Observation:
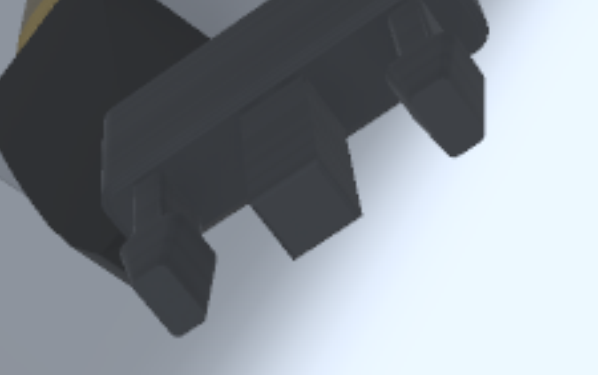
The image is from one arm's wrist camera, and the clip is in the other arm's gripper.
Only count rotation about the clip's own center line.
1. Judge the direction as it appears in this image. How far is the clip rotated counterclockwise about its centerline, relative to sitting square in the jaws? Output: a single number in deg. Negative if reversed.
-16.8

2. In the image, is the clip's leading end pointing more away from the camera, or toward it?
Toward
